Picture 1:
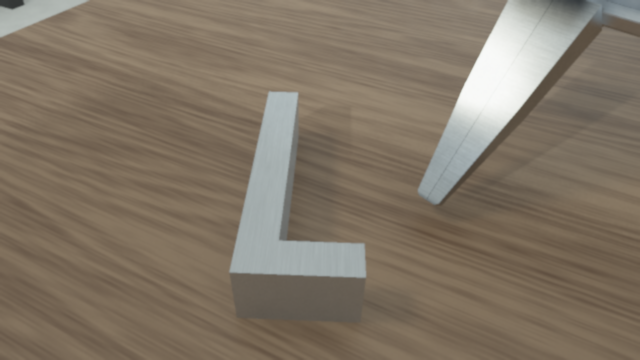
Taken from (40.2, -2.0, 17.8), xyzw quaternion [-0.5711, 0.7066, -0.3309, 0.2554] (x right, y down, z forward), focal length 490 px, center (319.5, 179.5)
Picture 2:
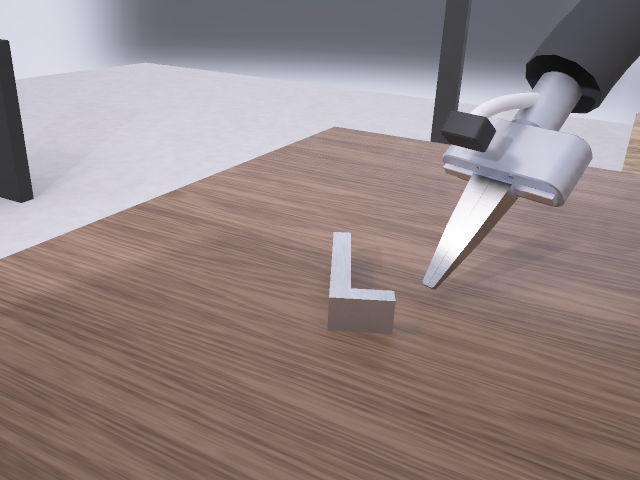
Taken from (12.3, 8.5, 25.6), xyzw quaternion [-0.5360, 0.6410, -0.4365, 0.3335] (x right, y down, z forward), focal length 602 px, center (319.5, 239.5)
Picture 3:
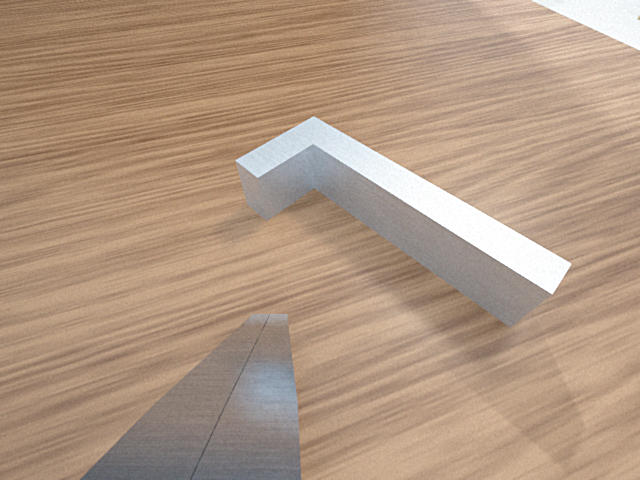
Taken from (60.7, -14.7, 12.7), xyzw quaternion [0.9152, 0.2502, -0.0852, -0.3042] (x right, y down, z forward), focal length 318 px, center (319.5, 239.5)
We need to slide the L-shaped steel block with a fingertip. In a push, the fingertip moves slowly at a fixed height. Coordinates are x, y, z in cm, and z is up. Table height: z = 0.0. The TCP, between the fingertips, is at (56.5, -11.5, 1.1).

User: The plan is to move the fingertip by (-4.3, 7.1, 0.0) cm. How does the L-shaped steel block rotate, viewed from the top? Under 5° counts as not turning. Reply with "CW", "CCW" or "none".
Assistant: CW
